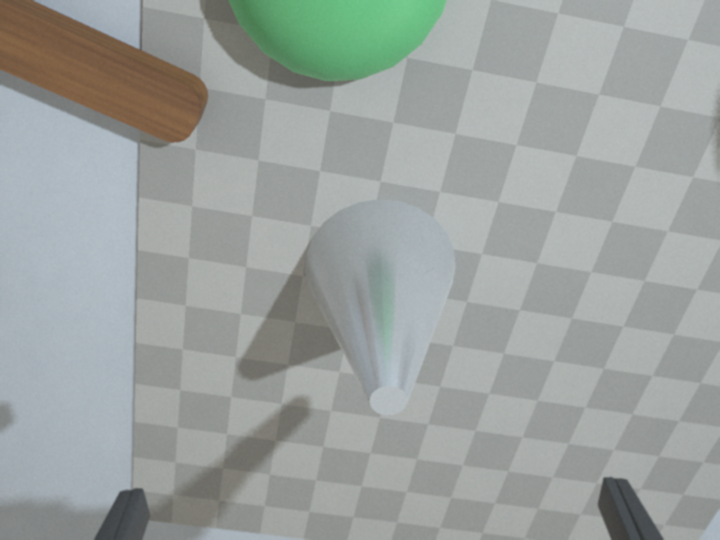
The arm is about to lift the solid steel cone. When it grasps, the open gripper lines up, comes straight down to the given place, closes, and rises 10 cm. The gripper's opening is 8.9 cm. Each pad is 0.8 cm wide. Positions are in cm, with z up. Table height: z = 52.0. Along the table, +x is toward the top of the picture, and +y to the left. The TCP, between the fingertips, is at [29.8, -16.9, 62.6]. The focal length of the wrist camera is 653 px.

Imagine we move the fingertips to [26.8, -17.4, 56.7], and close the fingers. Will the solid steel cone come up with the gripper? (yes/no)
no

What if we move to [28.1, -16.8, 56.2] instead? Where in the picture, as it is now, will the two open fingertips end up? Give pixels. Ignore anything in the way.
[211, 368] and [512, 360]

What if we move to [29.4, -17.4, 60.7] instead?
[194, 446] and [590, 437]

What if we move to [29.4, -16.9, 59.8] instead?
[183, 418] and [558, 409]
